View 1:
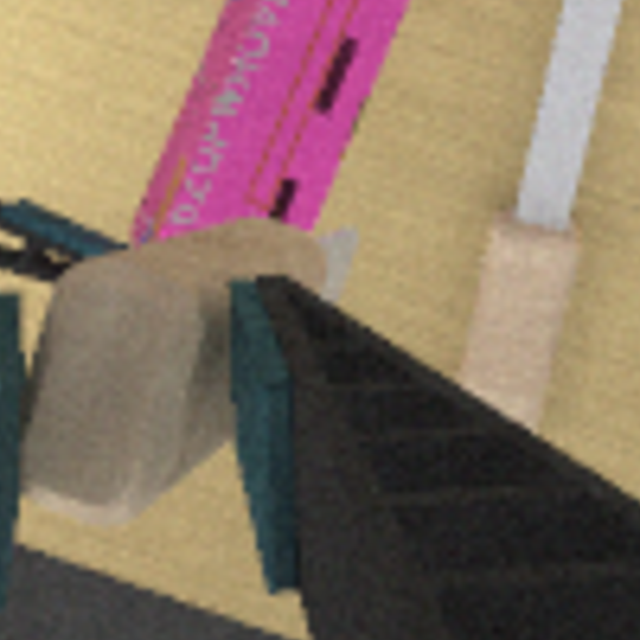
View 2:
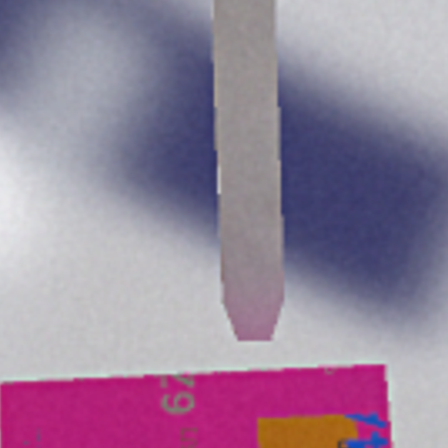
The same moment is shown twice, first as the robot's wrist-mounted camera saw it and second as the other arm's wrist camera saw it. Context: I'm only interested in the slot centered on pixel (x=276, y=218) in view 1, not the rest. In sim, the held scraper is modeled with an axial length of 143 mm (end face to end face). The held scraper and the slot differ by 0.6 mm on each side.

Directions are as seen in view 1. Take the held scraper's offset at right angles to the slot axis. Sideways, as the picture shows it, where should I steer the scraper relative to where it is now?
Further left
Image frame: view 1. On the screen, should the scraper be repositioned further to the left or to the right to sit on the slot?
It should be repositioned further to the left.
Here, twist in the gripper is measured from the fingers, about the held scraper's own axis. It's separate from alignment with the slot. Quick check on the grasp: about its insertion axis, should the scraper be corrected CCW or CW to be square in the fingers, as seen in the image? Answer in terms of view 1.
CCW
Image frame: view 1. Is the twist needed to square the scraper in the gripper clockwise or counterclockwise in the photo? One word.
counterclockwise
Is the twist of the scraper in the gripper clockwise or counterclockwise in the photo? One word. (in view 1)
clockwise
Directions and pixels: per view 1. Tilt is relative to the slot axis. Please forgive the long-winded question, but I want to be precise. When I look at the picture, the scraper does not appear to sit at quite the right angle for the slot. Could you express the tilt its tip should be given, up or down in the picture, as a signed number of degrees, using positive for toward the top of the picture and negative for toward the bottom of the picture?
+6°
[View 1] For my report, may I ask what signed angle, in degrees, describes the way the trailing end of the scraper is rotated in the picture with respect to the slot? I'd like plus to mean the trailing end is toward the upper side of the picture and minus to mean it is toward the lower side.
+6°
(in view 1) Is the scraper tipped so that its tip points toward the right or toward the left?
Its tip points toward the right.
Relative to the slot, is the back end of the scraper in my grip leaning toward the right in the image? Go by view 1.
No
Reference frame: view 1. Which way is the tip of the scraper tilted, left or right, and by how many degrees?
Right, 16 degrees
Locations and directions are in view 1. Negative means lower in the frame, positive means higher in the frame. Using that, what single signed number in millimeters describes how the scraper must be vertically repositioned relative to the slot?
+4.9 mm
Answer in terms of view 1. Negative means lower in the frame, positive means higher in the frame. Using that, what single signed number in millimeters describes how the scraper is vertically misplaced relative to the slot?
-4.9 mm
